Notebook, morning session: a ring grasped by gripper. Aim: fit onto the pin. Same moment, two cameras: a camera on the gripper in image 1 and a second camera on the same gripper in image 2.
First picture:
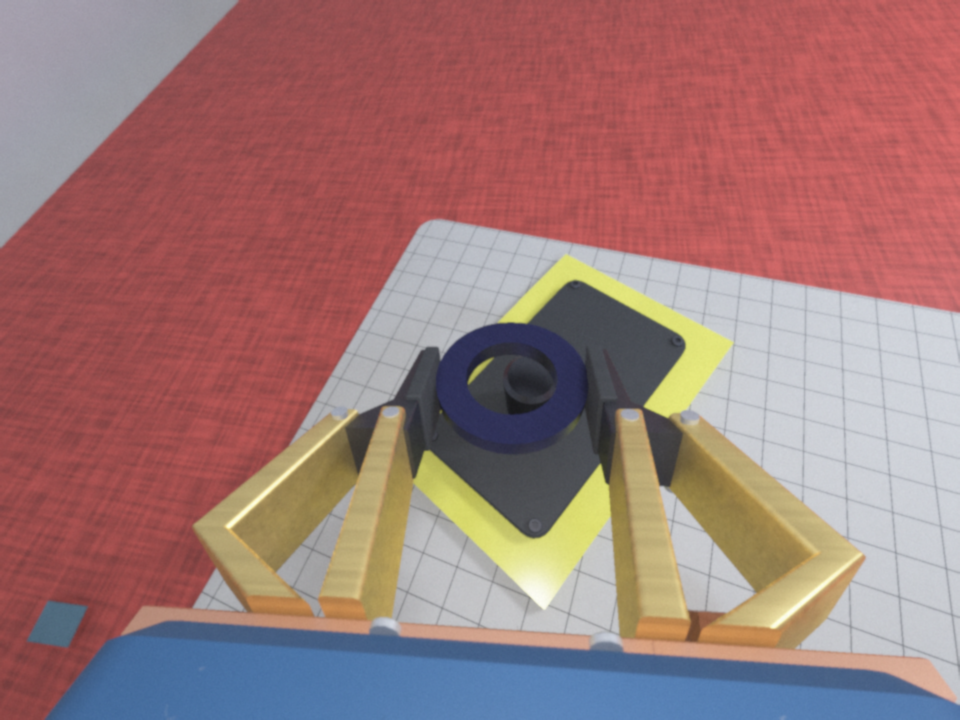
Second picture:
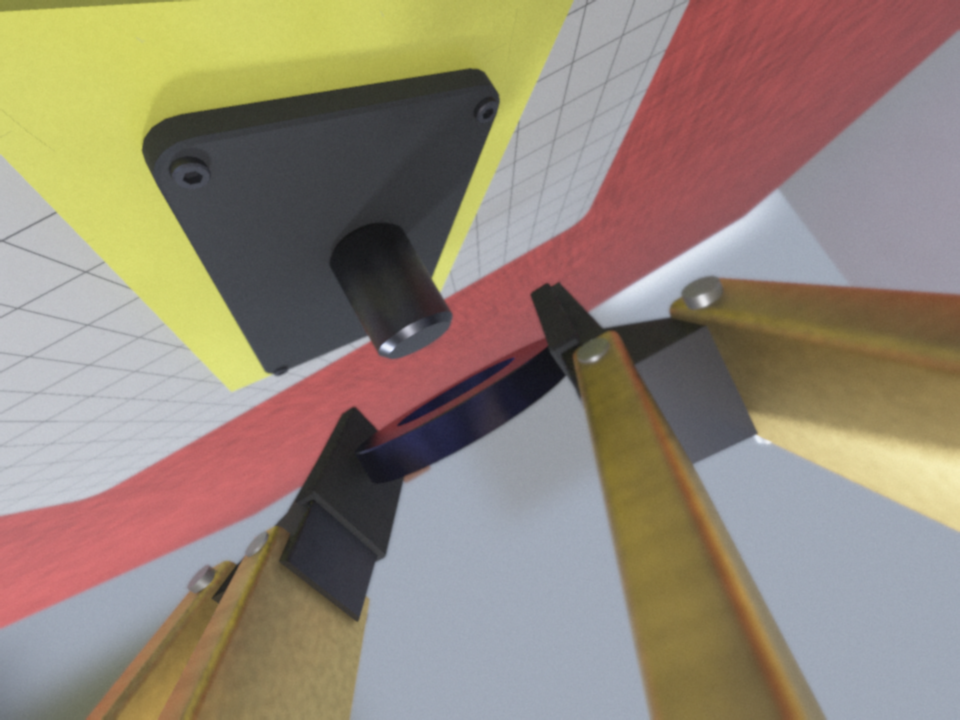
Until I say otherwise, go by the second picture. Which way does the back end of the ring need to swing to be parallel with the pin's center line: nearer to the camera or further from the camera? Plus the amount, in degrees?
nearer, 11°

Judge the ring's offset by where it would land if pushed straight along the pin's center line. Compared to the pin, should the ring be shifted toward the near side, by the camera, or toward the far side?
Toward the far side, 17 mm.

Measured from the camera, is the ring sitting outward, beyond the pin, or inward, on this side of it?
Inward
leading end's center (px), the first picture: [511, 388]
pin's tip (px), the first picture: [531, 375]
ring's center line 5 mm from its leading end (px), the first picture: [511, 379]
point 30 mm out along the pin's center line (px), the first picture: [530, 336]
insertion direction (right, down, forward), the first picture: [0.11, 0.50, 0.86]
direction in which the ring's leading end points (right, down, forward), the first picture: [0.04, 0.64, 0.77]
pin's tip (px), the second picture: [419, 341]
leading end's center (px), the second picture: [456, 390]
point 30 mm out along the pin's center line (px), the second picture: [473, 434]
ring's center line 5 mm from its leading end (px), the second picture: [466, 408]
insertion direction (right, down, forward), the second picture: [-0.50, -0.85, 0.13]
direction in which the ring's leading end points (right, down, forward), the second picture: [-0.49, -0.87, -0.05]
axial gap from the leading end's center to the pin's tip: 19 mm
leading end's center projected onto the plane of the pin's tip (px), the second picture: [417, 323]
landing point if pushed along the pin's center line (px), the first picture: [513, 409]
